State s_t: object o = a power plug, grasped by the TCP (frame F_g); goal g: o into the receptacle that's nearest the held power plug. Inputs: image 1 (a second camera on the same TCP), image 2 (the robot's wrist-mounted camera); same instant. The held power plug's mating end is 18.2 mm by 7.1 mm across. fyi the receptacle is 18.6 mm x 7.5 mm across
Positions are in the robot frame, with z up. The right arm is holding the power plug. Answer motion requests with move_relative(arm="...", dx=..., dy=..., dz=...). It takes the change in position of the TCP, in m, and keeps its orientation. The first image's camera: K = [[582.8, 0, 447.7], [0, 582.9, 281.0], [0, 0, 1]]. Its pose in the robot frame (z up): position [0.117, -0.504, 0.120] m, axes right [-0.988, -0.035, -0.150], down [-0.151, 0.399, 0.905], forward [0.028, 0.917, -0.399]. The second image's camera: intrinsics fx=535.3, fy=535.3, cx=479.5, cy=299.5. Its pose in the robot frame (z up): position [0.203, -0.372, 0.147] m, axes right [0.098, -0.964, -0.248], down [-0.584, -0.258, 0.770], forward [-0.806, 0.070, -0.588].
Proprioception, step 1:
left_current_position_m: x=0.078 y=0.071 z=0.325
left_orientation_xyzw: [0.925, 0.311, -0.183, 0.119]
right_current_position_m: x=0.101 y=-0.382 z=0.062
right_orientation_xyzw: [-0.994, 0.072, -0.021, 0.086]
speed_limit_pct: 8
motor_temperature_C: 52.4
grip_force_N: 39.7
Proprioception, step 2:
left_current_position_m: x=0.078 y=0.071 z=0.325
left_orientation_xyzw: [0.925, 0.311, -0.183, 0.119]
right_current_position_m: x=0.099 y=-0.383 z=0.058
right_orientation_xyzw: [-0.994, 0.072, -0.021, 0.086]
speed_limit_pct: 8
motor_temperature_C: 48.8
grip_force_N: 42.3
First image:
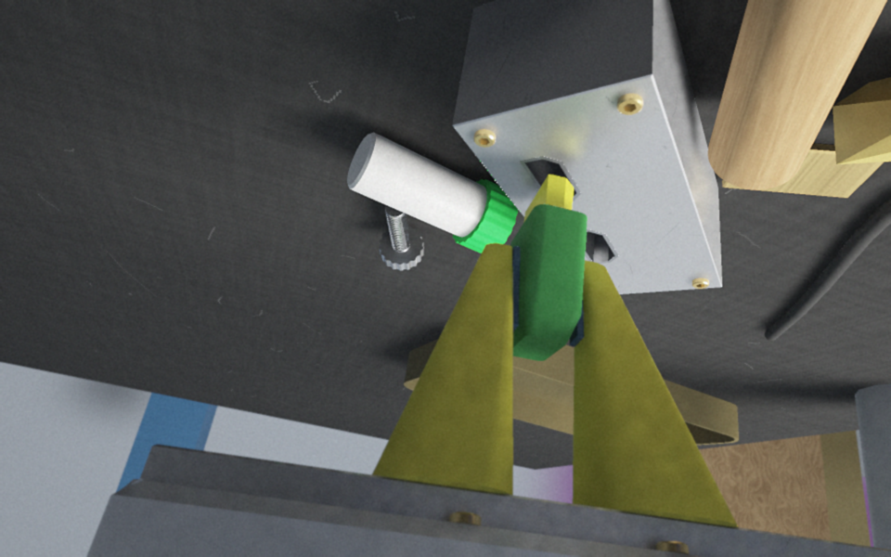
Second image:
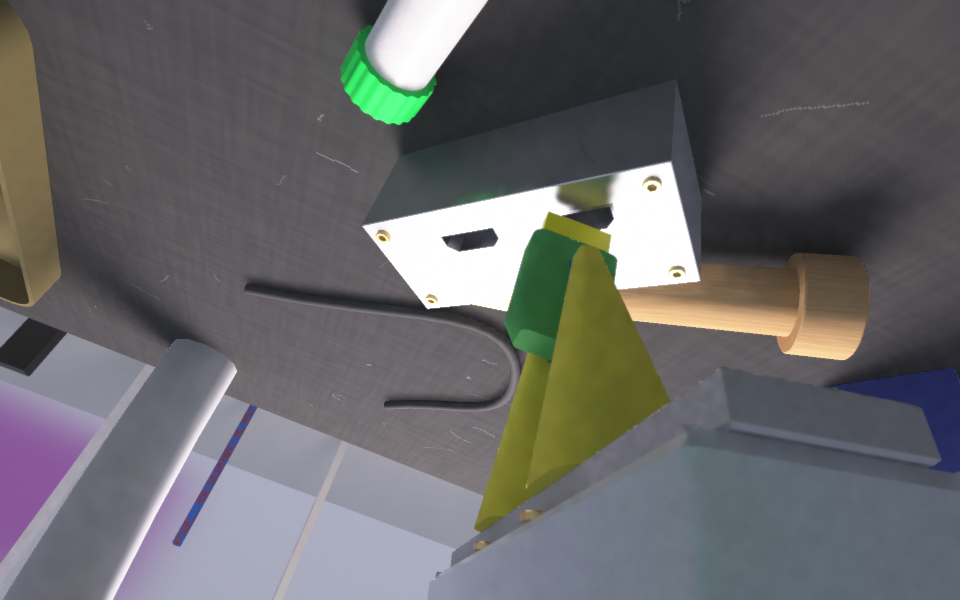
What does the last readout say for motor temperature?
48.8 C

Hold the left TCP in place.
move_relative(arm="left", dx=0.000, dy=0.000, dz=0.000)

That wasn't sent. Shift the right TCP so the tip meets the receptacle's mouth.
move_relative(arm="right", dx=0.000, dy=-0.001, dz=-0.004)
